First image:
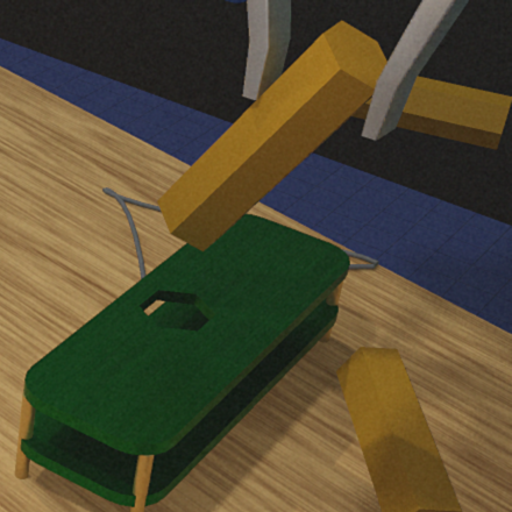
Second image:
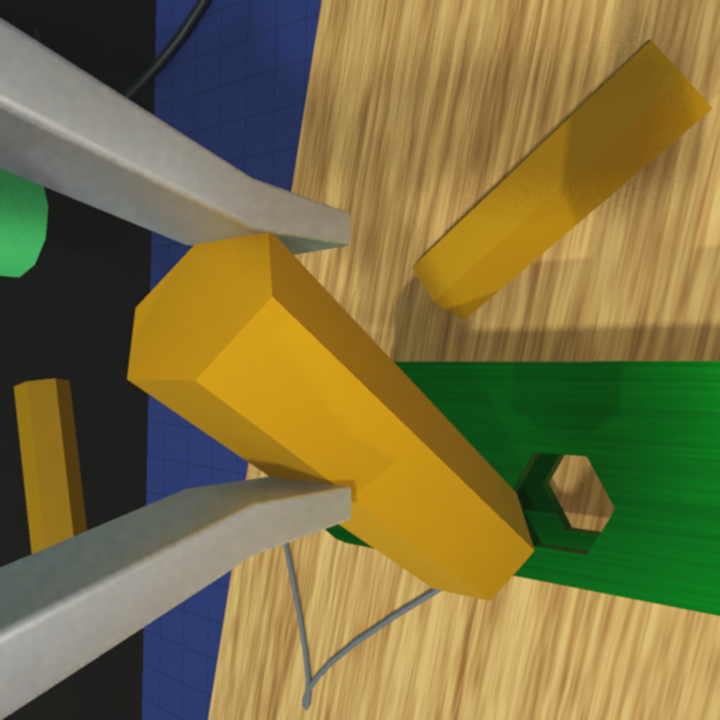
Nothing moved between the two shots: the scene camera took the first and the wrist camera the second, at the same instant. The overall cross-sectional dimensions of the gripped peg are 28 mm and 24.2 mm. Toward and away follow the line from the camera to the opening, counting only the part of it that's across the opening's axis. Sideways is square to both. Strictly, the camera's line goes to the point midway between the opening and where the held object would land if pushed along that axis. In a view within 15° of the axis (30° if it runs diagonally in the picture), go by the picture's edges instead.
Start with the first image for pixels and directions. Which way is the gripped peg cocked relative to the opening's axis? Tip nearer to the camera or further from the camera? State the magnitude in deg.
14 degrees further
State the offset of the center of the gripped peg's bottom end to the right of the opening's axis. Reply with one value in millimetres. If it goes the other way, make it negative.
-1
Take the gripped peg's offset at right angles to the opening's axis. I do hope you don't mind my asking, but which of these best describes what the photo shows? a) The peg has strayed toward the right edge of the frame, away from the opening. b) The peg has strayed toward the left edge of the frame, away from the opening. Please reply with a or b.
b
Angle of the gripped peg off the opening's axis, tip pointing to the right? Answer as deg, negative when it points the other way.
-28
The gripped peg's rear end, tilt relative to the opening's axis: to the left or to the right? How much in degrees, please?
28 degrees right
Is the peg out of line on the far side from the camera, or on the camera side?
On the far side from the camera, 6 mm.
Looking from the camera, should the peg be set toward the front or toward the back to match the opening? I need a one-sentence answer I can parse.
It should be set toward the front.
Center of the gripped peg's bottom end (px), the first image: (189,218)
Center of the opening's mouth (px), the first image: (177,310)
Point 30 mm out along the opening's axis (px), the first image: (189,240)
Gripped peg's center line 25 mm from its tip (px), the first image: (231,178)
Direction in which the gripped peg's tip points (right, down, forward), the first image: [-0.46, 0.51, 0.73]
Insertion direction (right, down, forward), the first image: [-0.05, 0.83, 0.56]
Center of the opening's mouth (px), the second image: (559,502)
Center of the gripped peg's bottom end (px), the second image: (475,540)
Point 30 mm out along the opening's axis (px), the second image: (506,523)
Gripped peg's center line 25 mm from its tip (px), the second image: (423,496)
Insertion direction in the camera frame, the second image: [0.61, 0.00, 0.79]
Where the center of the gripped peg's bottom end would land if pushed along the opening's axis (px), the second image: (540,514)
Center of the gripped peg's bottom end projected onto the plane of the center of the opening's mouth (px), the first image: (175,300)
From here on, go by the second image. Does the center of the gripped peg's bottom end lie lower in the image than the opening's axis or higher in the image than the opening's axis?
Lower
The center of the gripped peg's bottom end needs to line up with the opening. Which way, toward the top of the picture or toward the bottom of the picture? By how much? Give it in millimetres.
1 mm up
